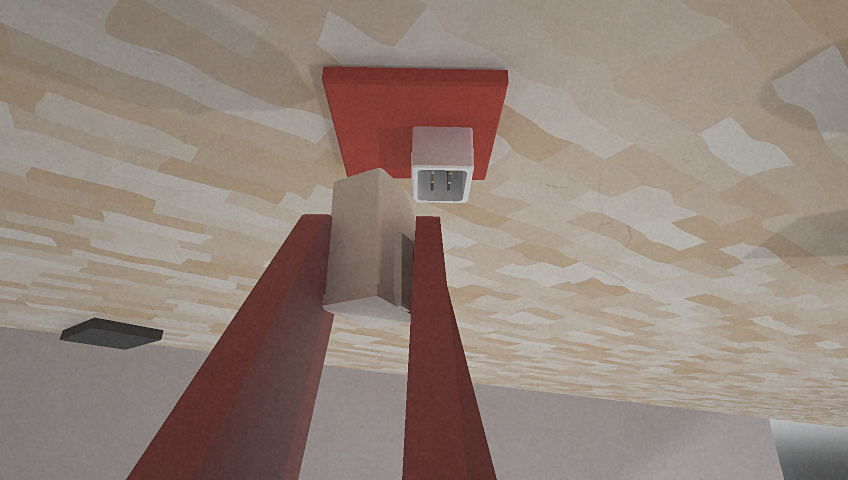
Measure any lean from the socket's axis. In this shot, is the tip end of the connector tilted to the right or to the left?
It's tilted to the left.
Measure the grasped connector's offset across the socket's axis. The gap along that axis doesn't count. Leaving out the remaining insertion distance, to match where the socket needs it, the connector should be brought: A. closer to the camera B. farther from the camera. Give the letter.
B
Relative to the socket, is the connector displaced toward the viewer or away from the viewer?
Toward the viewer
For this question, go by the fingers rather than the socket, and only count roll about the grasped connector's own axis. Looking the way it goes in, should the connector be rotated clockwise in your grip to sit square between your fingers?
Yes
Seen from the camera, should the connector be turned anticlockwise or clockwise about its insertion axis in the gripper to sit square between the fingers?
Clockwise
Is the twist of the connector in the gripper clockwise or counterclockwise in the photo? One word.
counterclockwise
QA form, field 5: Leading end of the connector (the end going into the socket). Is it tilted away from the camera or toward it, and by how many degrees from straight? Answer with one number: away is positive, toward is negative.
2°
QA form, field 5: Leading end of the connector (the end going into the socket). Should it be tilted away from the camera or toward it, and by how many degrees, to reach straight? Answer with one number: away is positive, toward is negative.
-2°
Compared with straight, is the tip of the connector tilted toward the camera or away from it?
The tip is tilted 2° away from the camera.
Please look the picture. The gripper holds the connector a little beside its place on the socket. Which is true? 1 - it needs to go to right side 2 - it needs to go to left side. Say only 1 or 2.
1
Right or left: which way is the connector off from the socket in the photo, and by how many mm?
Left, 13.9 mm
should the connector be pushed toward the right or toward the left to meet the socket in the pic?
toward the right
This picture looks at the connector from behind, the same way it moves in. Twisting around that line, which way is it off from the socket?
Counterclockwise.
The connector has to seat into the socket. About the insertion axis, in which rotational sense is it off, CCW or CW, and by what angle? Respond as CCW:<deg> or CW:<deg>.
CCW:27
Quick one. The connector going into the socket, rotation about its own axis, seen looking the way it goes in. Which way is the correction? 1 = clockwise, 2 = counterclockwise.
1
